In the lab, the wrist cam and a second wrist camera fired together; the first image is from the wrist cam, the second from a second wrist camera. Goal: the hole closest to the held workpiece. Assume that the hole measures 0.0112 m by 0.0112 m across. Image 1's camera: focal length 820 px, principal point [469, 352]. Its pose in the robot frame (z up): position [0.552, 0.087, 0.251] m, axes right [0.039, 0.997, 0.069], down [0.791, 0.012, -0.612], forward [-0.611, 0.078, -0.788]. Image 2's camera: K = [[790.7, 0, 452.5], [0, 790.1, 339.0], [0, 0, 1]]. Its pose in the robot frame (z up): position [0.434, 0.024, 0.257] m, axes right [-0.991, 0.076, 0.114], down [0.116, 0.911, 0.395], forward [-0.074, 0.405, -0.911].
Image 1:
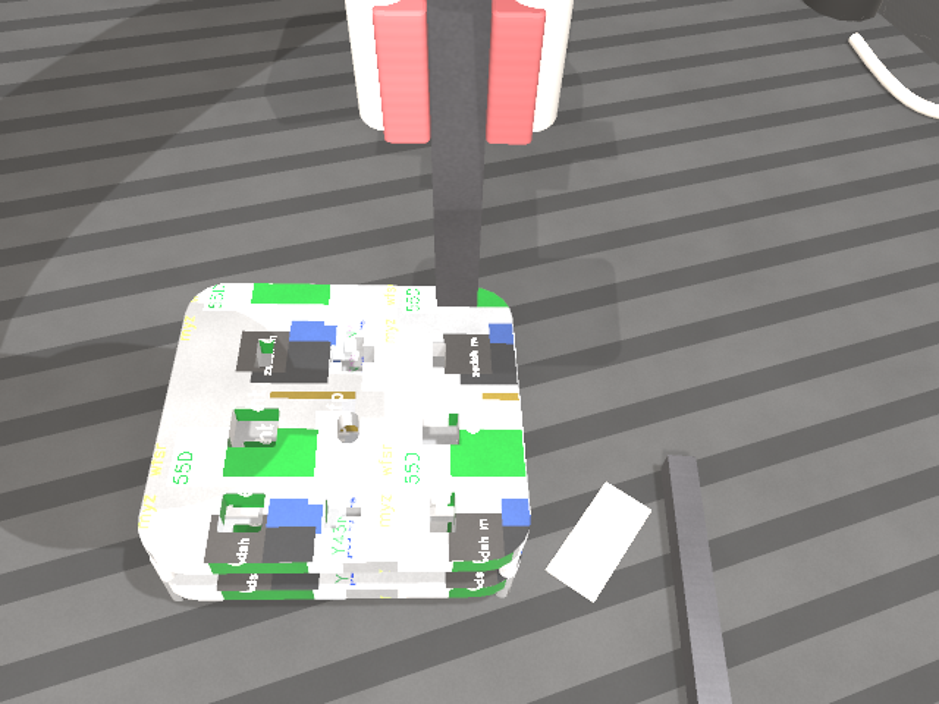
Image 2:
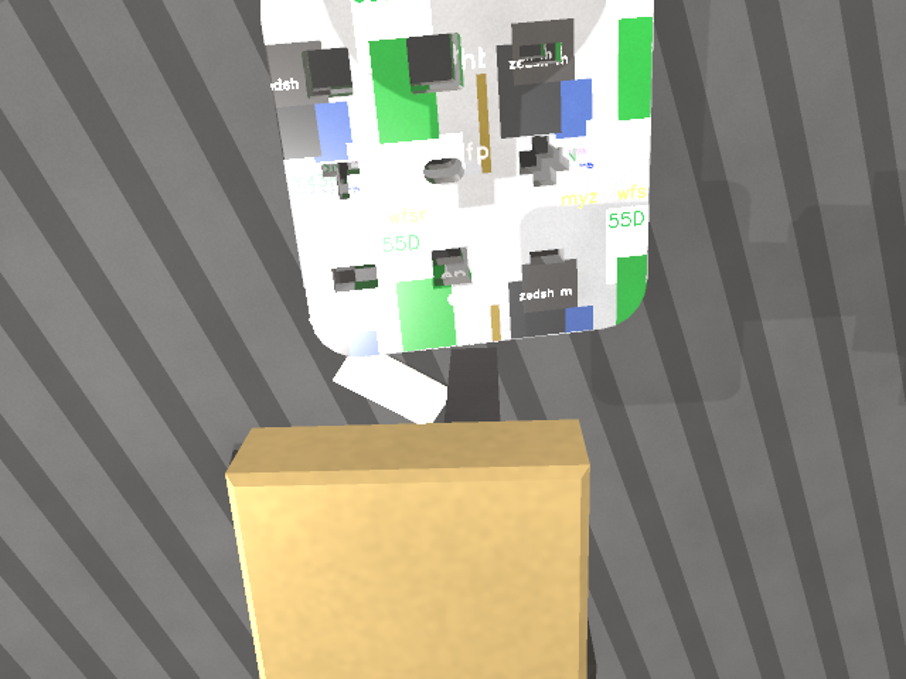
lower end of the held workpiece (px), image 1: [456, 290]
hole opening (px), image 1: [440, 427]
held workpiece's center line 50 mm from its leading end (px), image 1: [458, 145]
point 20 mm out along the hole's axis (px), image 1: [443, 390]
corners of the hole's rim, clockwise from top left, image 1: [422, 412], [458, 412], [459, 443], [422, 443]
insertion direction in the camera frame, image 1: [-0.07, 0.61, 0.79]
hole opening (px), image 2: [451, 267]
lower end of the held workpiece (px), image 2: [474, 368]
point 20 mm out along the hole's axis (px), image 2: [460, 290]
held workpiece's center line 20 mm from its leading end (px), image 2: [474, 408]
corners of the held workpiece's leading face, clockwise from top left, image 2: [451, 348], [496, 346], [497, 388], [453, 389]
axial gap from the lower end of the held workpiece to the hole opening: 66.4 mm
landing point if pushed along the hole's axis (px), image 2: [443, 271]
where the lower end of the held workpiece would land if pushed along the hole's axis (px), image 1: [444, 435]
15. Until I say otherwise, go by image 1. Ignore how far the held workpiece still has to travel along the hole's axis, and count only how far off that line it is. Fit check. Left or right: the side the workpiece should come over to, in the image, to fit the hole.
Left
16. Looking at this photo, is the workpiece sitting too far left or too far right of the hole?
It's sitting too far right.
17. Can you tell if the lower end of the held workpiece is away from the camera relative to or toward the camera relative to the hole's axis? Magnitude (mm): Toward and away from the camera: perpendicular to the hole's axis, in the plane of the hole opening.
toward, 2.5 mm
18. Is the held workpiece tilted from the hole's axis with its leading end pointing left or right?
right
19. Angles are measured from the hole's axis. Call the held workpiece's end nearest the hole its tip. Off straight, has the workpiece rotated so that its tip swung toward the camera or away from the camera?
Away from the camera
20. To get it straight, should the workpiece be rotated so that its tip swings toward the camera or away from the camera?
Toward the camera
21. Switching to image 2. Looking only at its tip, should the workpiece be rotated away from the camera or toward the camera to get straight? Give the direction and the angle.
Toward the camera, 5°
